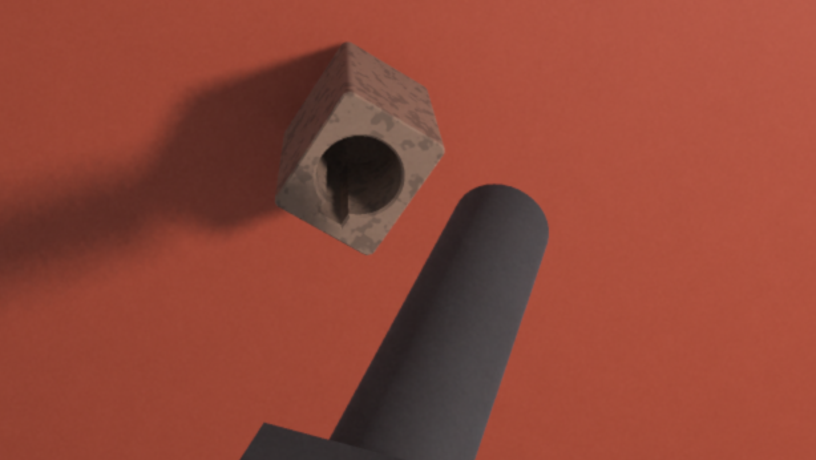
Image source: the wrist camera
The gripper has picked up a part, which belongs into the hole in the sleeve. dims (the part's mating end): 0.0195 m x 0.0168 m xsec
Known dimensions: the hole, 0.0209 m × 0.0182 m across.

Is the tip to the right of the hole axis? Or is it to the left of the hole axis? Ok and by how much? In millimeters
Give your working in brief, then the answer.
Tip at [500, 226], hole at [358, 176]
Gap along the axis ≈ 33.9 mm
Pushed straight in, it lands at [473, 152]
Its miss has a component of 117.4 px right
Scale that way ≈ 4.79 px/mm
Offset = 117.4 / 4.79 = 24.5 mm
=> 24.5 mm right

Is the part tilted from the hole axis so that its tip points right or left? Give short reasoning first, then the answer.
Tip at [500, 226]
50 mm back along its center line: [420, 410]
If it were straight, that would be at [568, 409]
The difference has a component of 144.7 px left
At about 7.96 px/mm, that's 144.7 / 7.96 = 18.2 mm
Its back end leans asin(18.2 / 50) = 21° that way, so its tip points right
=> Right

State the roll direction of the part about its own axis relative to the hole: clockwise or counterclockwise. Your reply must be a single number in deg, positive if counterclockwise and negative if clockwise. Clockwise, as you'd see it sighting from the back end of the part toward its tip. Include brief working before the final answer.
Across its tip, its midline runs from [457, 218] to [545, 233]
Matched to the hole, that would run from [464, 199] to [537, 253]
So it's rolled about 32° counterclockwise
=> 32

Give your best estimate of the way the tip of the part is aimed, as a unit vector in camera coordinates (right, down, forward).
[0.36, -0.36, 0.86]
